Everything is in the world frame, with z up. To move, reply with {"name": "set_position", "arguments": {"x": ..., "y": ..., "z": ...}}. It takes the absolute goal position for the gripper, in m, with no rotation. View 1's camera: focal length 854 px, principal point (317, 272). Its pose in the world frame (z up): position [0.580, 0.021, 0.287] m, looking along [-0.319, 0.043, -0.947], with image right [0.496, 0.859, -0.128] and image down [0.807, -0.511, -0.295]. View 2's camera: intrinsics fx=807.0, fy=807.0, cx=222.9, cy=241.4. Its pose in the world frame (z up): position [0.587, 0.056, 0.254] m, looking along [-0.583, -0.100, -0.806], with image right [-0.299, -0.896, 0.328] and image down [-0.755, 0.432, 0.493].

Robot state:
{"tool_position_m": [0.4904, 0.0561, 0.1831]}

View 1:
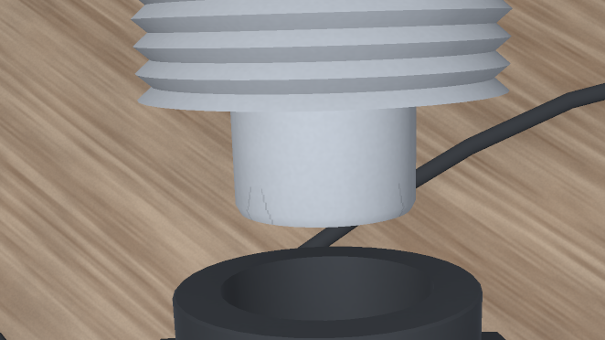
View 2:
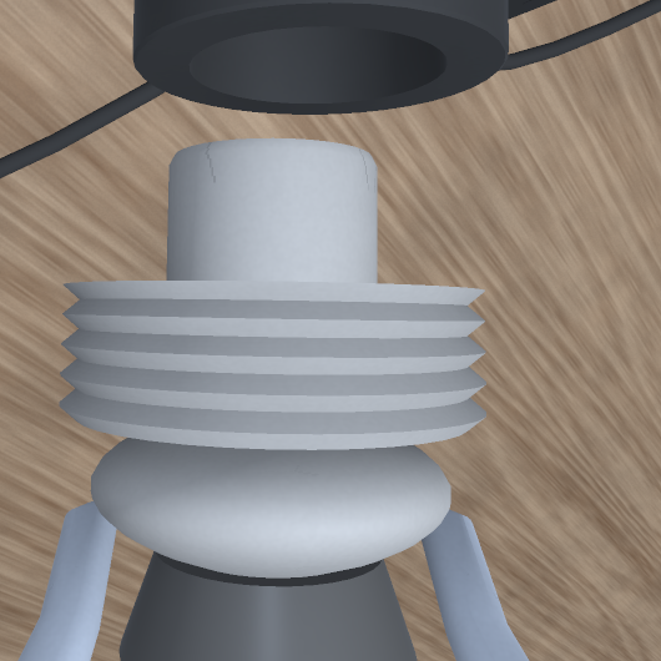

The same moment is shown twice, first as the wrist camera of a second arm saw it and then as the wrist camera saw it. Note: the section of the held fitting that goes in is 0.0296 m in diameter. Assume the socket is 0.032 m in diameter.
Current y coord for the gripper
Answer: 0.0561 m
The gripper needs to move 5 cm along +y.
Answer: {"name": "set_position", "arguments": {"x": 0.4904, "y": 0.1061, "z": 0.1831}}
